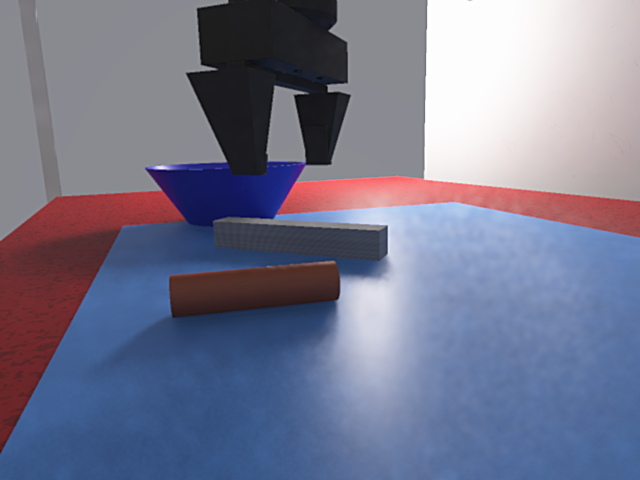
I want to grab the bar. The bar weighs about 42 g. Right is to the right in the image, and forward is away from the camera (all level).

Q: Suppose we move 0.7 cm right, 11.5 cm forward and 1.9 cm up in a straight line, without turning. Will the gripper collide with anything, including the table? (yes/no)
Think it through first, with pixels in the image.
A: Path of the gripper's tip: (289, 169) to (305, 139)
Height above the table: 5.7 cm to 7.7 cm
Nothing is in the way.
Answer: no
